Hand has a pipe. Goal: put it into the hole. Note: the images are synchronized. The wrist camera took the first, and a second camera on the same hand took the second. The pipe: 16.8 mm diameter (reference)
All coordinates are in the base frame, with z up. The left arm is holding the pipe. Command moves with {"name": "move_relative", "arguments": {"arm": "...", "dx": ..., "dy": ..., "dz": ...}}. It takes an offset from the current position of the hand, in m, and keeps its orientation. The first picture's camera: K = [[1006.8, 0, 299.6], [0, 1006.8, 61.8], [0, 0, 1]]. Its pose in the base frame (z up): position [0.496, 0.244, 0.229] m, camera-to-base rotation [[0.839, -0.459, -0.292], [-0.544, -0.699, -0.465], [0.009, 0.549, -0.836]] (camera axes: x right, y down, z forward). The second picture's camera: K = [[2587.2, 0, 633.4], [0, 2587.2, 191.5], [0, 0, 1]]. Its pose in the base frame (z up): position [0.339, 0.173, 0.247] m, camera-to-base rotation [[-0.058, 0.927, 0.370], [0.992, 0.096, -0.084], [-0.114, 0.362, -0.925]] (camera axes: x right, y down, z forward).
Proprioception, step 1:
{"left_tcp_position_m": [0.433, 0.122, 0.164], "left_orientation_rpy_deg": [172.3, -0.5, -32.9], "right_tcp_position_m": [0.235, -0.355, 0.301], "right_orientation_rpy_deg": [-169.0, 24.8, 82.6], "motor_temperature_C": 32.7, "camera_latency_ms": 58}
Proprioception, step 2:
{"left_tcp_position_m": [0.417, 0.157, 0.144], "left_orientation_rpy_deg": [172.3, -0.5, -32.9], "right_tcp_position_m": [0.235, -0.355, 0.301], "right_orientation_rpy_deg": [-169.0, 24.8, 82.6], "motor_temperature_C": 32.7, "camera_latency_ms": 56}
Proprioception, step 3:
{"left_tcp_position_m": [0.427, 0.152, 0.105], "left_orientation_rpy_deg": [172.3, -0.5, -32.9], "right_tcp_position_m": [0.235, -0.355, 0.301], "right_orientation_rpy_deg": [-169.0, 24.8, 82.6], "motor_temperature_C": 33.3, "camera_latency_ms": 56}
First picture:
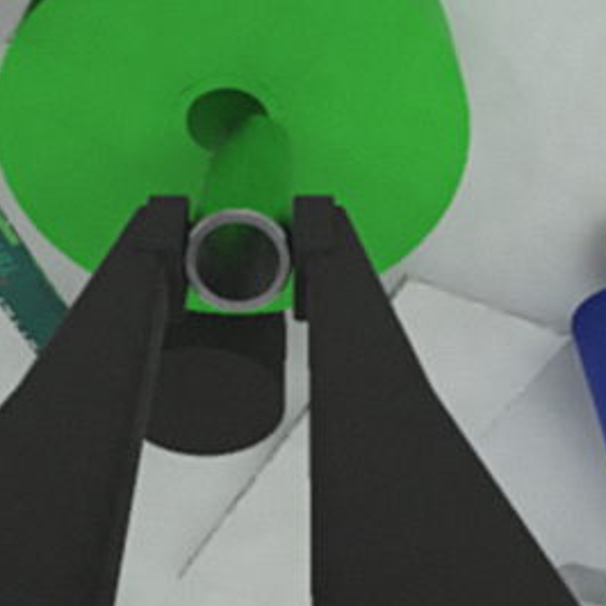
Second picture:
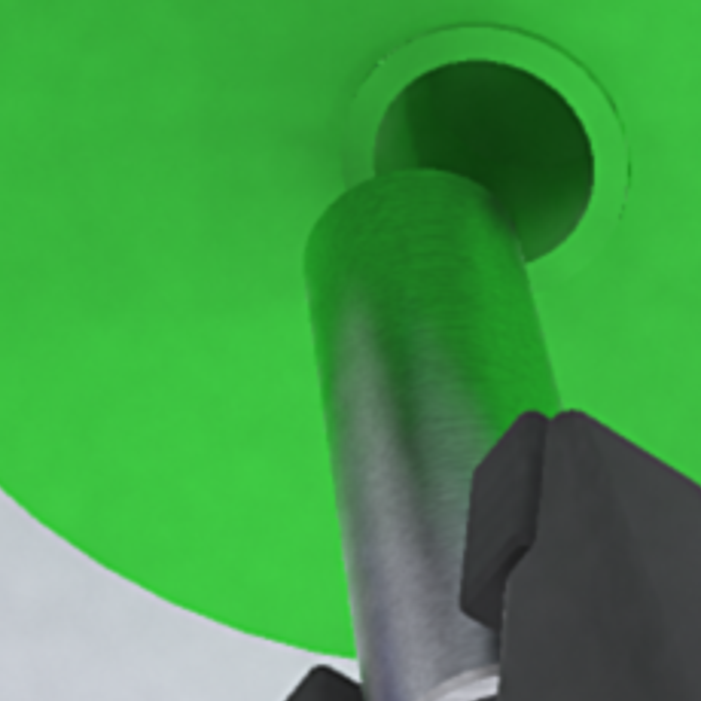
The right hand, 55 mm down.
{"name": "move_relative", "arguments": {"arm": "right", "dx": 0.000, "dy": 0.000, "dz": -0.055}}
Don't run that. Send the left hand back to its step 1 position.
{"name": "move_relative", "arguments": {"arm": "left", "dx": 0.006, "dy": -0.030, "dz": 0.059}}
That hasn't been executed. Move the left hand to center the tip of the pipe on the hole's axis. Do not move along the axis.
{"name": "move_relative", "arguments": {"arm": "left", "dx": -0.004, "dy": 0.004, "dz": 0.000}}
